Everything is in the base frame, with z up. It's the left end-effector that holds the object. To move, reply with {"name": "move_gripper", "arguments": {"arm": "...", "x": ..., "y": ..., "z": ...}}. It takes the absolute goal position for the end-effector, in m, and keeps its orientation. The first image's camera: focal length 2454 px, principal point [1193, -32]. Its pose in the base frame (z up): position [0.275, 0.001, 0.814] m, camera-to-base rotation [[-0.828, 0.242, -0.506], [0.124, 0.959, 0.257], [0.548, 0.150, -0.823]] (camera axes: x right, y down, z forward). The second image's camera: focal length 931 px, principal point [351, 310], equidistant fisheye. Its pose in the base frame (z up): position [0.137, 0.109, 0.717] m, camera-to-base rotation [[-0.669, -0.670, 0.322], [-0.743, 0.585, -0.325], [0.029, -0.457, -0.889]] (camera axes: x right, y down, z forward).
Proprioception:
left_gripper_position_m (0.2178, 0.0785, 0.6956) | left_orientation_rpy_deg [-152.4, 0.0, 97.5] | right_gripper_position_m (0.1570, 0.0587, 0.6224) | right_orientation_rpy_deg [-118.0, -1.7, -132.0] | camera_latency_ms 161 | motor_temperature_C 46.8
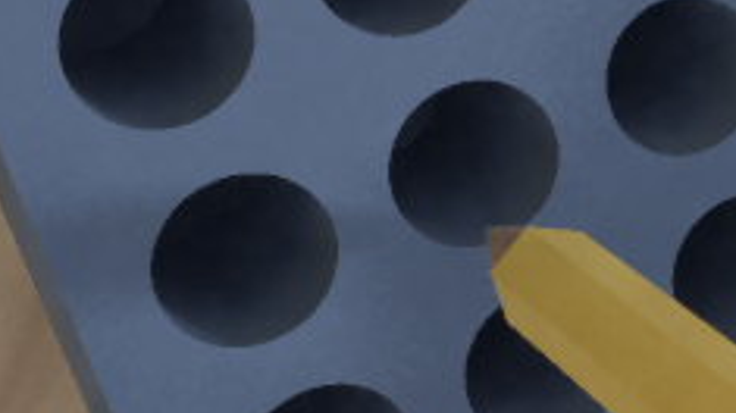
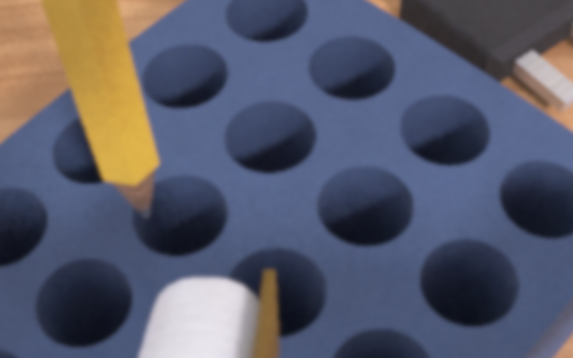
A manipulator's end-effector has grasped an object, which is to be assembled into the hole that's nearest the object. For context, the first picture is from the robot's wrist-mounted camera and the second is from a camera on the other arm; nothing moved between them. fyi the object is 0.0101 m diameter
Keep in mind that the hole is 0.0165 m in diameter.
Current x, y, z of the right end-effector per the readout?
(0.1570, 0.0587, 0.6224)
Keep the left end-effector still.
{"name": "move_gripper", "arguments": {"arm": "left", "x": 0.2178, "y": 0.0785, "z": 0.6956}}
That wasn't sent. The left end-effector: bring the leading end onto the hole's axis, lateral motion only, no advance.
{"name": "move_gripper", "arguments": {"arm": "left", "x": 0.2167, "y": 0.0730, "z": 0.6956}}
